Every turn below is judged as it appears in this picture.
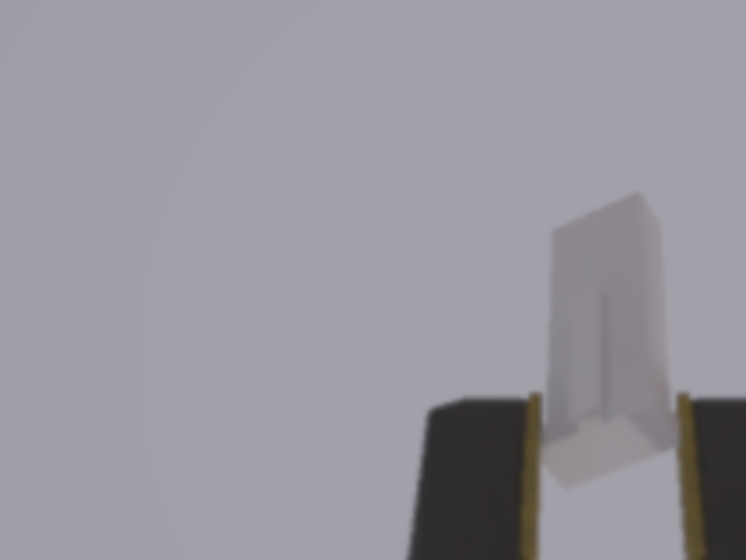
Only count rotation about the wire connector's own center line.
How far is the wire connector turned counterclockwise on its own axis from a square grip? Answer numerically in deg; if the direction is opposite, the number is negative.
29
